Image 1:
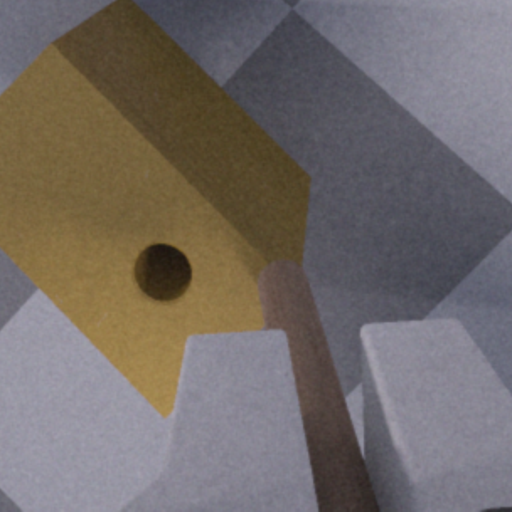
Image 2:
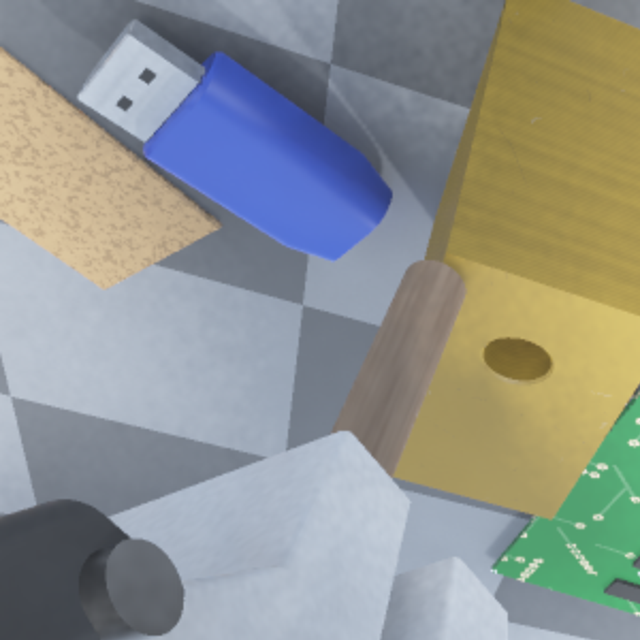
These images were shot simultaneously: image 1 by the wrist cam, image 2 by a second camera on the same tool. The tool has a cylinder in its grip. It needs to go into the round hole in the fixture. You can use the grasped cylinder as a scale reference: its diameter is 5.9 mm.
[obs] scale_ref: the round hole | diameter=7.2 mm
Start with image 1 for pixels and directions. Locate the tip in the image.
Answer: (282, 284)
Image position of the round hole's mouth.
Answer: (162, 273)
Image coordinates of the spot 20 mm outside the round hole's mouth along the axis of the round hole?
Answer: (126, 357)
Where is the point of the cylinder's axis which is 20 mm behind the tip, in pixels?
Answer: (305, 374)
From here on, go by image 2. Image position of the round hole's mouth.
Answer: (516, 361)
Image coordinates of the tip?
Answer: (435, 285)
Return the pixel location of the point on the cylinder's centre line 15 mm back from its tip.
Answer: (387, 394)
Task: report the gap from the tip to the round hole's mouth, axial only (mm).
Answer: 2.0 mm
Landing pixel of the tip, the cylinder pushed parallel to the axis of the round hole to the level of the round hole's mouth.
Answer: (438, 269)
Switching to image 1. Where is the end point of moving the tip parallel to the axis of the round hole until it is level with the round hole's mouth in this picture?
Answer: (284, 277)
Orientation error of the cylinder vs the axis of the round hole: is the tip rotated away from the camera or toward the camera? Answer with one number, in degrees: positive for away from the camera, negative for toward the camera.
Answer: +3
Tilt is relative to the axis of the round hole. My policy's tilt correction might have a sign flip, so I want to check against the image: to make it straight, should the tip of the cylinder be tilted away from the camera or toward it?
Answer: The tip should be tilted toward the camera.
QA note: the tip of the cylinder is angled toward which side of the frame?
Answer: Left
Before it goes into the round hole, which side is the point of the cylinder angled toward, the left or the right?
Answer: It's angled toward the left.
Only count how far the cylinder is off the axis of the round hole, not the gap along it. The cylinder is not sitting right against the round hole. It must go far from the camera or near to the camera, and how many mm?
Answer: Far from the camera, by 4.4 mm.
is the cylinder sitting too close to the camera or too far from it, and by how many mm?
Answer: too close to the camera, 4.4 mm
